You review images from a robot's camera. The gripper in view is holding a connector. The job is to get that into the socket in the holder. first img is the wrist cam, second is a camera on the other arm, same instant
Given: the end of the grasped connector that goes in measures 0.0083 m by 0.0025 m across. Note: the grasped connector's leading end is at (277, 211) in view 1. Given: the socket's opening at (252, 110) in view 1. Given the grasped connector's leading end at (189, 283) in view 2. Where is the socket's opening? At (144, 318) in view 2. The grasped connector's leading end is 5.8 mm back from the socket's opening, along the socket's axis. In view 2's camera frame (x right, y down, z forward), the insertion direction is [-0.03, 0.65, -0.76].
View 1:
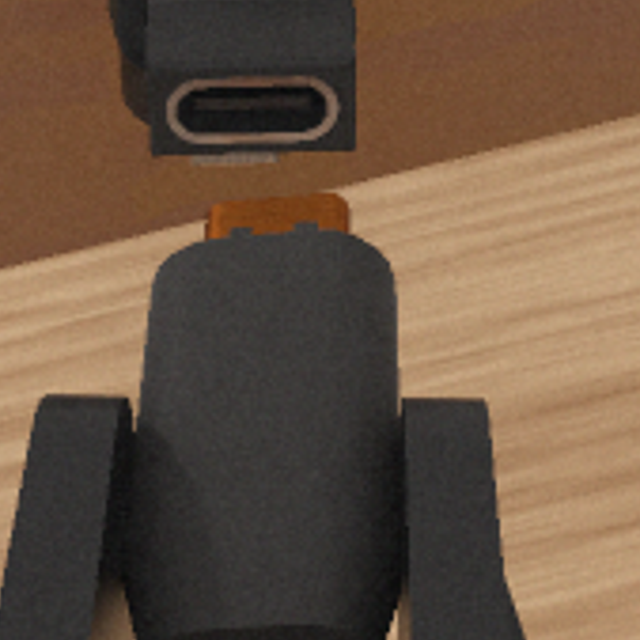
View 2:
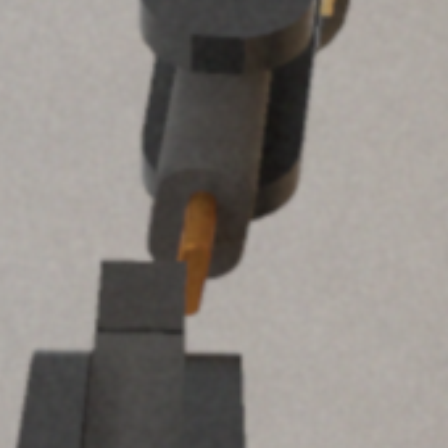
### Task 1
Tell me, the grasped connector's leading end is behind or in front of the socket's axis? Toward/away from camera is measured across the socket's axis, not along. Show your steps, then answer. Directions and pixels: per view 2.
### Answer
View 2: tip at (189, 283), socket at (144, 318)
View 1: tip at (277, 211), socket at (252, 110)
Let g be the gap along the axis, d the offset away from view 2's camera, and s the offset to the right in view 2
s ≈ 3.5 mm
In view 2 it looks 3.0 mm out along the axis: 0.66 g - 0.75 d + 0.02 s = 3.0
In view 1 it looks 1.2 mm across the axis (right is positive): 1.0 d = 1.2
Solving: g = 5.8 mm, d = 1.2 mm
Final answer: behind
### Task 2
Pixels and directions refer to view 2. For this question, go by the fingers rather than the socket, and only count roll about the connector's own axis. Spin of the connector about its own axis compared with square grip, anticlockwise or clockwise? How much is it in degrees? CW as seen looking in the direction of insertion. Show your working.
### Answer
Across its tip, its midline runs from (174, 280) to (204, 285)
Square in the fingers, that would run from (174, 282) to (205, 284)
So it's rolled about 7° anticlockwise
Final answer: anticlockwise, 7°
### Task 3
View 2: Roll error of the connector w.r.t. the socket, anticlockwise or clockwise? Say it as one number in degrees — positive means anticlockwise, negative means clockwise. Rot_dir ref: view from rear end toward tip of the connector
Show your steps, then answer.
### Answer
Across its tip, its midline runs from (174, 280) to (204, 285)
Matched to the socket, that would run from (174, 282) to (205, 284)
So it's rolled about 7° anticlockwise
Final answer: 7
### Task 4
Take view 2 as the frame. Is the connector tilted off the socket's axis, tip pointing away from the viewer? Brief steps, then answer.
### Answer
Tip at (189, 283)
20 mm back along its center line: (213, 131)
If it were straight, that would be at (192, 141)
The difference has a component of 12.0 px toward the viewer
At about 9.14 px/mm, that's 12.0 / 9.14 = 1.3 mm
Its rear end leans asin(1.3 / 20) = 4° that way, so its tip points away from the viewer
Final answer: yes
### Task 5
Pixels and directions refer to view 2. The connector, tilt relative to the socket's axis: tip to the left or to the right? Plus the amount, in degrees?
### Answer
left, 5°
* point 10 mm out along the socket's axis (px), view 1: (256, 200)
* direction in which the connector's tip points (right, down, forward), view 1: [0.03, -0.65, 0.76]
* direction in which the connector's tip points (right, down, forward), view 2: [-0.12, 0.69, -0.71]
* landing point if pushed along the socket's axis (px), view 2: (188, 331)
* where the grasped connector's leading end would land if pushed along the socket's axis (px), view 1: (274, 159)
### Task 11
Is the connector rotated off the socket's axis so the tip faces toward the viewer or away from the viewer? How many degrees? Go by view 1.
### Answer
toward, 5°
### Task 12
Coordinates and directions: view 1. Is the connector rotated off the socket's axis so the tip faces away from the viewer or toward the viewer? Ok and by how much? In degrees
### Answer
toward, 5°
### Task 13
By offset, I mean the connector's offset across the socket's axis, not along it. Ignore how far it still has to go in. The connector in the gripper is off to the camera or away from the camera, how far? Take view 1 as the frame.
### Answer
Away from the camera, 3.5 mm.
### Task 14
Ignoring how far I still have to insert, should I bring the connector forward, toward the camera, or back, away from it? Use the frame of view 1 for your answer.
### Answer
I should bring it forward.
